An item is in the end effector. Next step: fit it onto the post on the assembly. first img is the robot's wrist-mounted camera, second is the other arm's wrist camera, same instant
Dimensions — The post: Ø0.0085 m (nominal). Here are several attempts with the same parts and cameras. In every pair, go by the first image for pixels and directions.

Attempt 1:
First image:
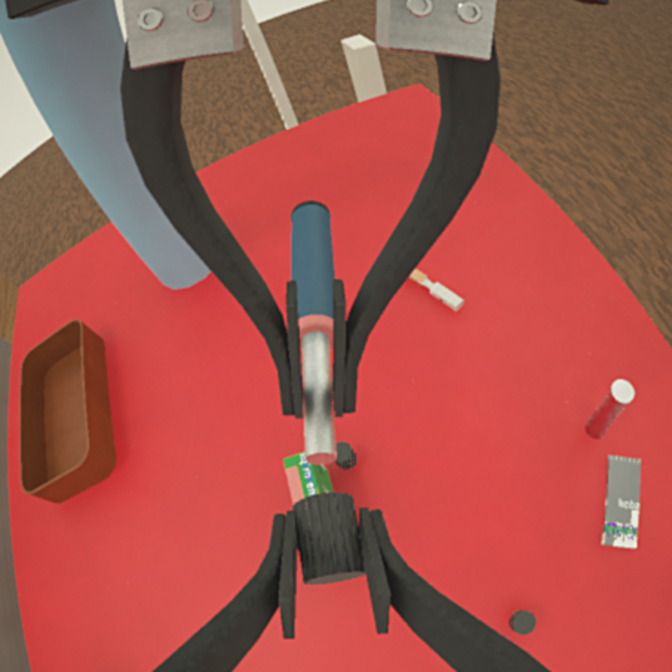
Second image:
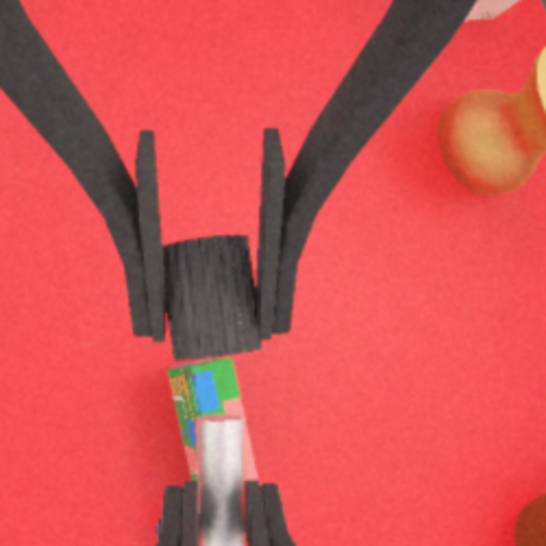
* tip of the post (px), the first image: (320, 458)
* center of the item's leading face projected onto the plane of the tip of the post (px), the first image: (320, 463)
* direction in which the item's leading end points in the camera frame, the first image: [-0.16, -0.90, 0.41]

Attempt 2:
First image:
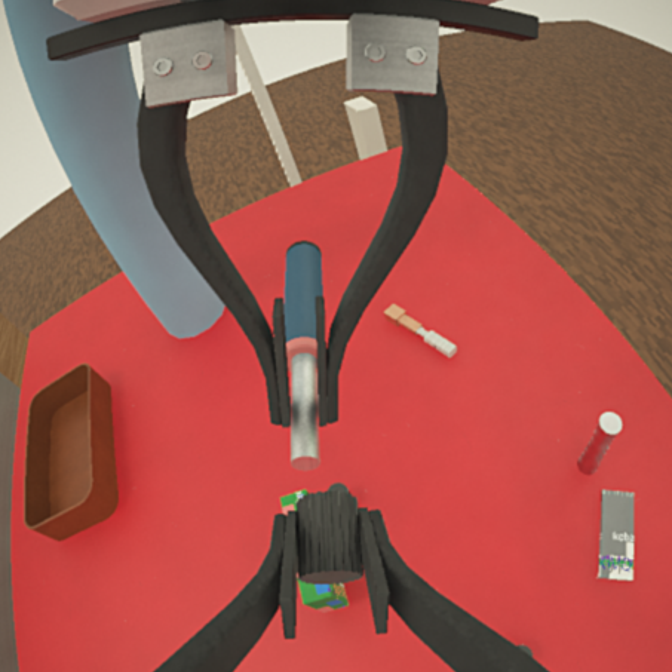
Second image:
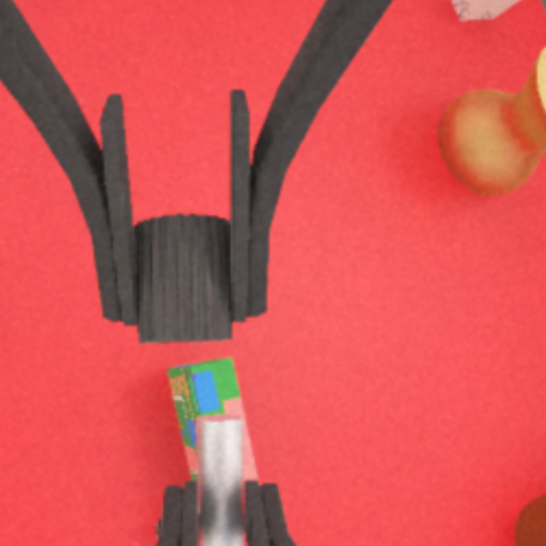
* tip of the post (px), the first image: (305, 463)
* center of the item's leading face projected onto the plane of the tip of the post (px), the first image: (325, 458)
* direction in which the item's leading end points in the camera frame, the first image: [-0.05, -0.88, 0.48]

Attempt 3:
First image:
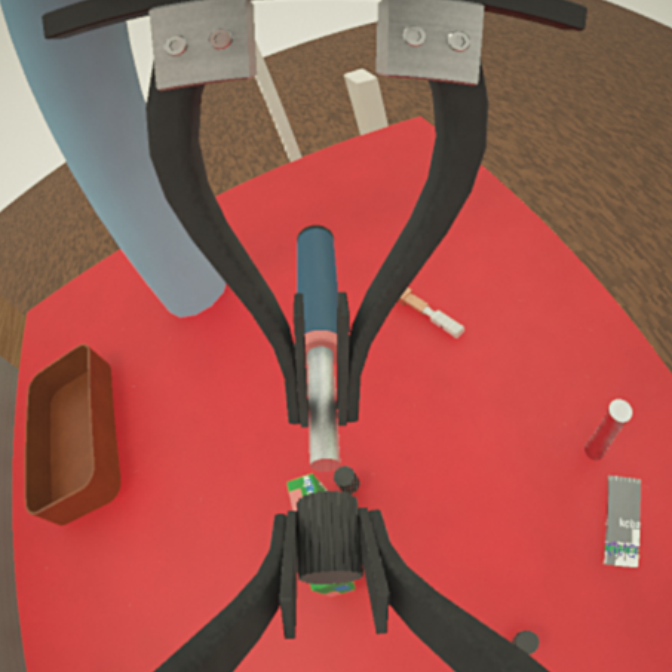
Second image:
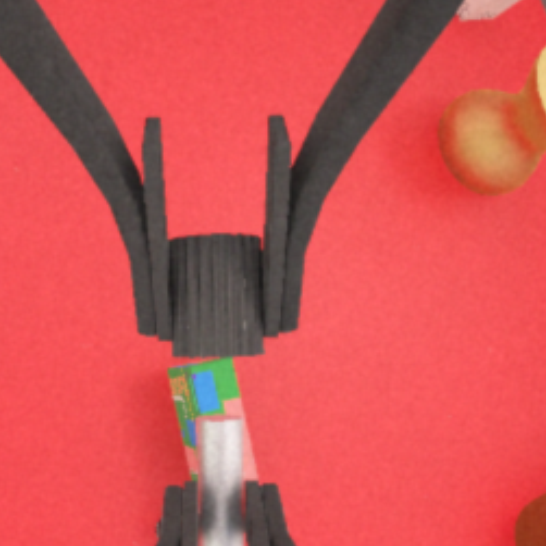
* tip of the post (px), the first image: (325, 465)
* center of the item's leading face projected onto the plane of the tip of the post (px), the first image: (325, 465)
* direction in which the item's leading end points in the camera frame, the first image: [-0.05, -0.88, 0.48]

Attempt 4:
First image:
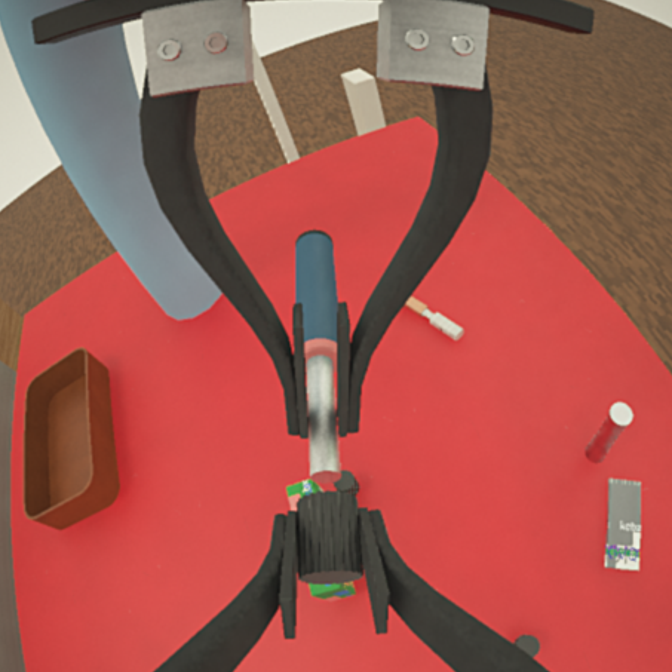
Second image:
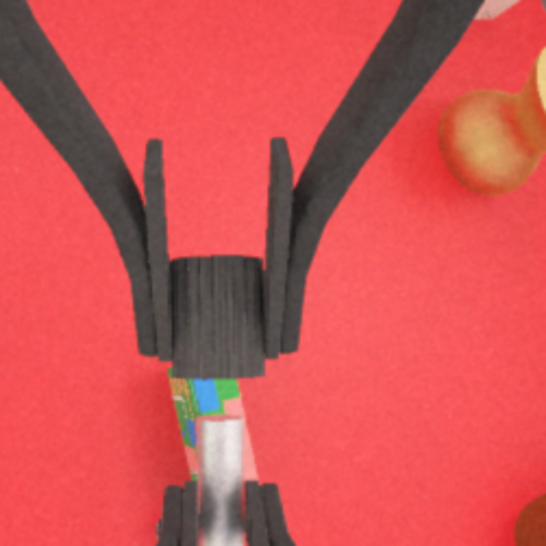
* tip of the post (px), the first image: (325, 477)
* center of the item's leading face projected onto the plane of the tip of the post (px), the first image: (325, 477)
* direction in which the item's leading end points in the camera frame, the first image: [-0.05, -0.88, 0.48]

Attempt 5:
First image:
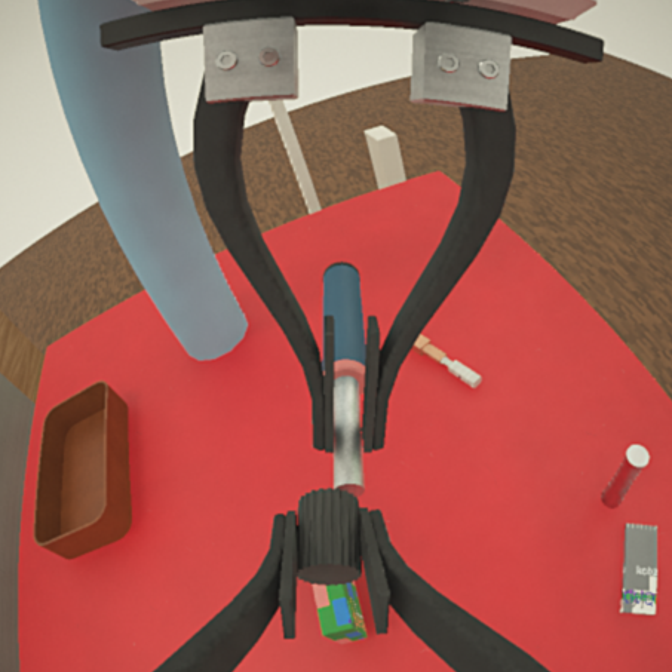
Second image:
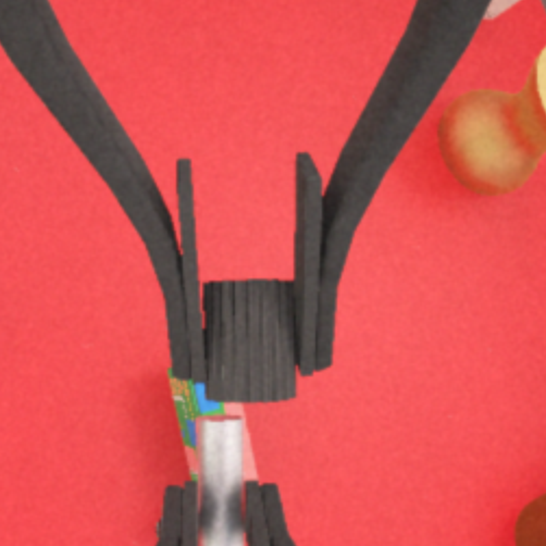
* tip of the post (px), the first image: (349, 491)
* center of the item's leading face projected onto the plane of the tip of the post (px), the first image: (328, 491)
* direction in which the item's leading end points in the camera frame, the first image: [-0.01, -0.81, 0.59]

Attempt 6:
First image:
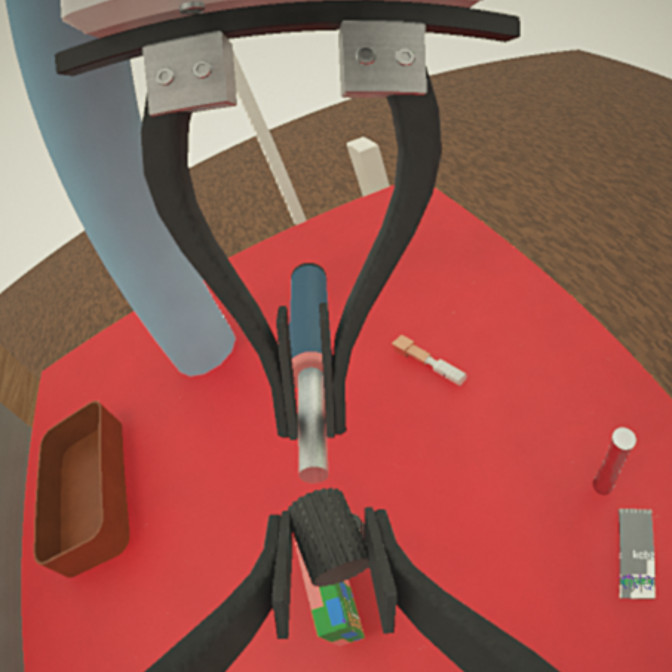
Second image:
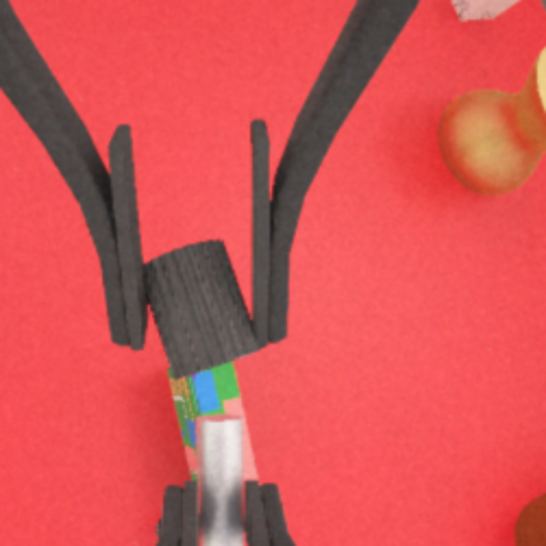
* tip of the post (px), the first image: (313, 475)
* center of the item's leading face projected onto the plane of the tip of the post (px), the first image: (313, 475)
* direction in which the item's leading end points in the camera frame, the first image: [-0.35, -0.79, 0.51]
